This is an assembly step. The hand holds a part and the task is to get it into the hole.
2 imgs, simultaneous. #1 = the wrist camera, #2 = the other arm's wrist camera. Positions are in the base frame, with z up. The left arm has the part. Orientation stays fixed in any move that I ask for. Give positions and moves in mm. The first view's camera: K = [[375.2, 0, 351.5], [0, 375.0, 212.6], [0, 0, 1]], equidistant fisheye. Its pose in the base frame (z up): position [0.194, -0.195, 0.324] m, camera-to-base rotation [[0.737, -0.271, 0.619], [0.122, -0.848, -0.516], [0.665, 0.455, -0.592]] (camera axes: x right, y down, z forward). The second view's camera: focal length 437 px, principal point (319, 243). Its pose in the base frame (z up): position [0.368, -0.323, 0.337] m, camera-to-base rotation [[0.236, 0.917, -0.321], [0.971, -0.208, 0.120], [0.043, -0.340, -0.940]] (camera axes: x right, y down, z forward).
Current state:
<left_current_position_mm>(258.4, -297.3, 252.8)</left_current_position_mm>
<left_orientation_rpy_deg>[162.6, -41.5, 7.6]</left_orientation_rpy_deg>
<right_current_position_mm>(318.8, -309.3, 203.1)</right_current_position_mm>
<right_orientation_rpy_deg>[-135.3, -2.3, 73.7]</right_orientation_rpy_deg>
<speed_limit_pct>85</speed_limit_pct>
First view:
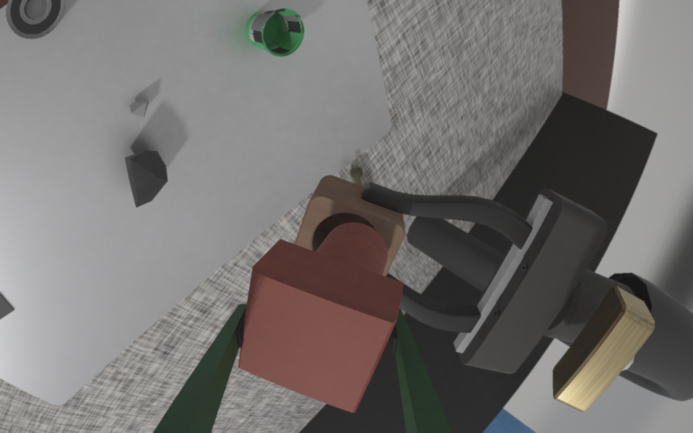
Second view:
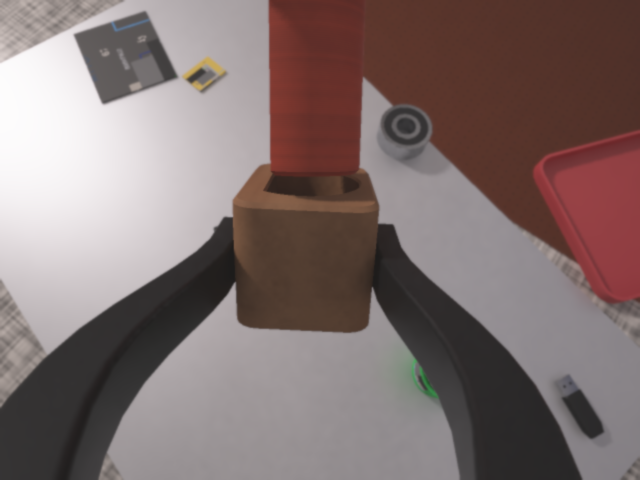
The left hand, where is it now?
(258.4, -297.3, 252.8)
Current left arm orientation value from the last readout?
[162.6, -41.5, 7.6]
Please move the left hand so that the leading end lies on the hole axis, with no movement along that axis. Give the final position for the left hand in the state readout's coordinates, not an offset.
(254.6, -296.2, 248.4)
